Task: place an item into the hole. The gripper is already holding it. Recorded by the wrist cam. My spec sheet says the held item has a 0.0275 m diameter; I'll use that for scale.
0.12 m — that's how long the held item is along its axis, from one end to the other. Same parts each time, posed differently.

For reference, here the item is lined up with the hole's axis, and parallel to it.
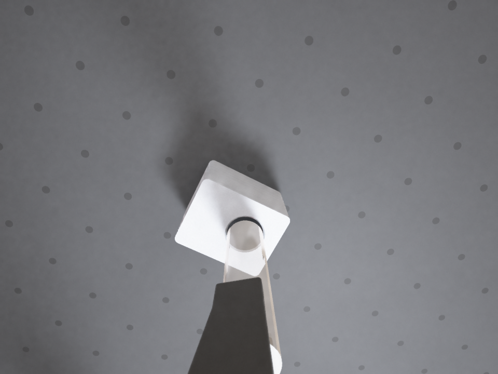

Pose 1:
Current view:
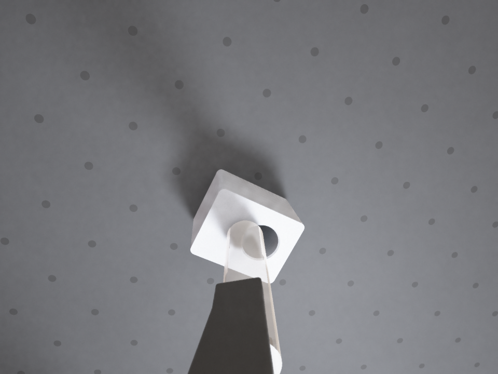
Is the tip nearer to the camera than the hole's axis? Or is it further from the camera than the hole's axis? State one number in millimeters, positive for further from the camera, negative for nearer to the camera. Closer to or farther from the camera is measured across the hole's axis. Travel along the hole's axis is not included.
-9.9

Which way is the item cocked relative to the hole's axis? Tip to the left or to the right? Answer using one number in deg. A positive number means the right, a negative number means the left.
5
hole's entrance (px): (260, 242)
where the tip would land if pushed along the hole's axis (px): (244, 235)
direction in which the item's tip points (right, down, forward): [-0.03, -0.31, 0.95]

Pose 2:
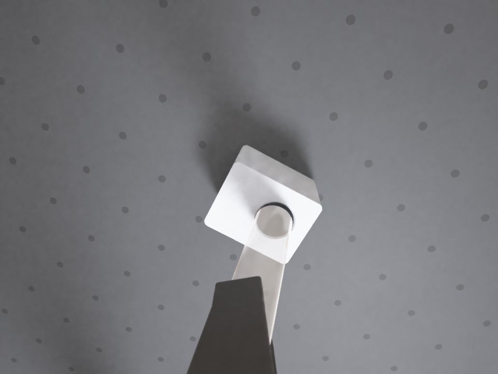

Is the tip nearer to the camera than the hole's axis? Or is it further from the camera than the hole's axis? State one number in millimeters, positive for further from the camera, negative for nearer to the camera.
-1.9

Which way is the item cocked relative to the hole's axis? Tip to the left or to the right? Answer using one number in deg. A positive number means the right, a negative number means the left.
7

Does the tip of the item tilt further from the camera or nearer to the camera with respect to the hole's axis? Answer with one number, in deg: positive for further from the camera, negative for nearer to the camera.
-7
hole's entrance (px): (274, 220)
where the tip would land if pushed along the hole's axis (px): (273, 218)
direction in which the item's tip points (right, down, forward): [0.21, -0.43, 0.88]

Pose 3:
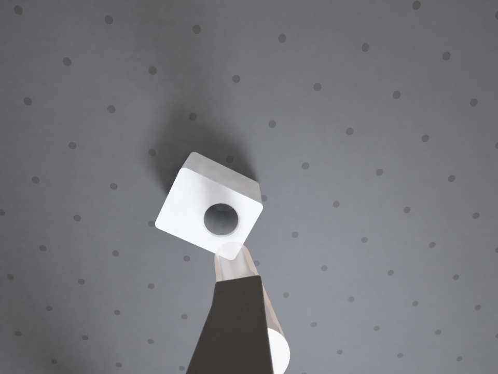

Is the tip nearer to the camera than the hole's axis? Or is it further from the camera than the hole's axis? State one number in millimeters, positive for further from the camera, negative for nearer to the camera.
19.9

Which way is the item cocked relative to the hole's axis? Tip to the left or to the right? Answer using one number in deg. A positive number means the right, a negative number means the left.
-6

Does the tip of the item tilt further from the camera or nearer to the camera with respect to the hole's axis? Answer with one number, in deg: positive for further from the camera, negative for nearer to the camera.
10
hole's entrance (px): (220, 220)
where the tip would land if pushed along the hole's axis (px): (232, 243)
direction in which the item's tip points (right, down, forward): [-0.14, -0.14, 0.98]

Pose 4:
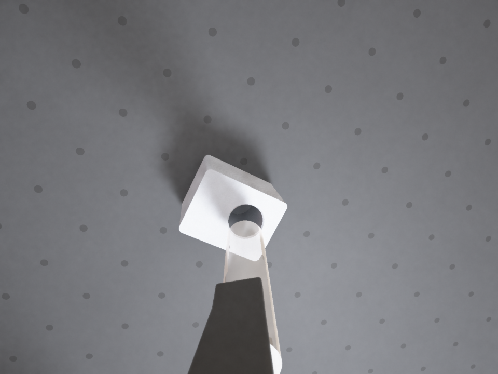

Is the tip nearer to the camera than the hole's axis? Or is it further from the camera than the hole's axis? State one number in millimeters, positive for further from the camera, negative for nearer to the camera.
2.3

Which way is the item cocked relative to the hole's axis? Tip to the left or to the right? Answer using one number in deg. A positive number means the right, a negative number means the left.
7
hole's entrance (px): (245, 221)
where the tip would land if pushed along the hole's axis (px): (241, 225)
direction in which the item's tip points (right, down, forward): [-0.03, -0.31, 0.95]

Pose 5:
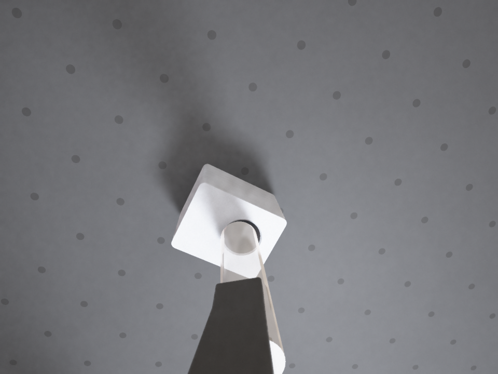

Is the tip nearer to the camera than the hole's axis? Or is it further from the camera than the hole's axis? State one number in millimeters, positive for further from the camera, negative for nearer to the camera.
-1.9

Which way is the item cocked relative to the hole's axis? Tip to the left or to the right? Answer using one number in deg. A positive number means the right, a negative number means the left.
0

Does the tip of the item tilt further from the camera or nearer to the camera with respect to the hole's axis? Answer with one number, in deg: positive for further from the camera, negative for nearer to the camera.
0
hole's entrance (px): (242, 237)
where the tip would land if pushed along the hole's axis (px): (238, 235)
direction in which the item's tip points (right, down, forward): [-0.08, -0.30, 0.95]

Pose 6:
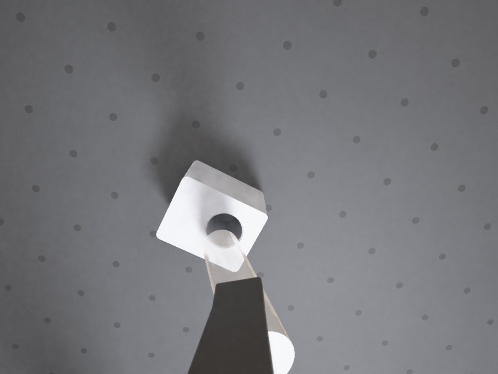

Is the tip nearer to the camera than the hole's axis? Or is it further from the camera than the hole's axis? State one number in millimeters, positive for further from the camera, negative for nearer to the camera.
6.5

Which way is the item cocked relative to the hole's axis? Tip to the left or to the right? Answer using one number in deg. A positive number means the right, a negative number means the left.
-12

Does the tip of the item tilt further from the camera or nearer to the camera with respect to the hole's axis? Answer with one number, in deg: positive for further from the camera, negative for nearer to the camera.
5
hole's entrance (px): (224, 230)
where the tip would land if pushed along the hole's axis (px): (221, 238)
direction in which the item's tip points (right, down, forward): [-0.23, -0.23, 0.94]

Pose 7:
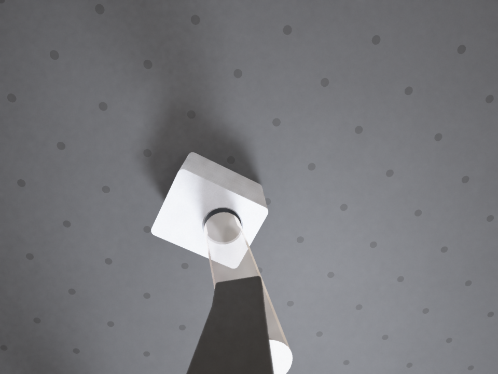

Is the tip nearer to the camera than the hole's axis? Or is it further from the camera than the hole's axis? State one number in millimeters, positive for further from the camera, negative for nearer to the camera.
0.0

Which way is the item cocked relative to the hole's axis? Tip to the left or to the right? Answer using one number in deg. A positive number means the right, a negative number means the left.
-10

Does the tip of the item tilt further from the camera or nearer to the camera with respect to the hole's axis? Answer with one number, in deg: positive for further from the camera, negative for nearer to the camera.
-3
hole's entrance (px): (222, 226)
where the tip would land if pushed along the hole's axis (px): (222, 226)
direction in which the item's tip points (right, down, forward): [-0.21, -0.37, 0.91]
